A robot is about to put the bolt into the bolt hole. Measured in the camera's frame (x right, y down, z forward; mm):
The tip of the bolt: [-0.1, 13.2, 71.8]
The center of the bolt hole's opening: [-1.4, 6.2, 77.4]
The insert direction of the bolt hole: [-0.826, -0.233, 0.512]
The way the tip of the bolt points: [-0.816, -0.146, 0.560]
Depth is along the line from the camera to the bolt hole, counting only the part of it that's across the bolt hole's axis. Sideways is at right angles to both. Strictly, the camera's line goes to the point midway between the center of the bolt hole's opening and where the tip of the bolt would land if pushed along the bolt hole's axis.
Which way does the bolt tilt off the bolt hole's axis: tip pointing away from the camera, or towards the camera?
Away

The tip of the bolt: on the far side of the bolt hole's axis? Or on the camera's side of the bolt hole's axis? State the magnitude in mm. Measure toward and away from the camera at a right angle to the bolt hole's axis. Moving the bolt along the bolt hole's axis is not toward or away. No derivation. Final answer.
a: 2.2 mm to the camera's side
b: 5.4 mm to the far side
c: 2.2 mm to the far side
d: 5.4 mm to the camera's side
a

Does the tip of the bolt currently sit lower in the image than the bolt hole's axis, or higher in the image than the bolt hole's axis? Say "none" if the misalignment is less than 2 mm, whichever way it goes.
Lower

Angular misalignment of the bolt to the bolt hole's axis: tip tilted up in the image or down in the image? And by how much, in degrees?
4° down
